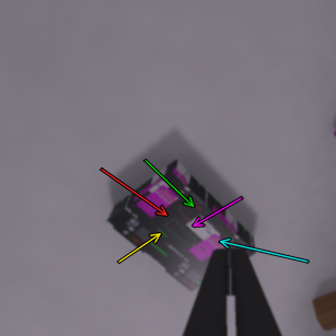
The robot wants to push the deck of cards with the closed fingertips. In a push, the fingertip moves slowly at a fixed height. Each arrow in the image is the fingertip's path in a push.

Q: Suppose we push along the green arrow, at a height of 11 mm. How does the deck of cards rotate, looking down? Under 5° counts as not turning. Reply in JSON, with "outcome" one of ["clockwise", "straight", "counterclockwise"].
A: {"outcome": "clockwise"}
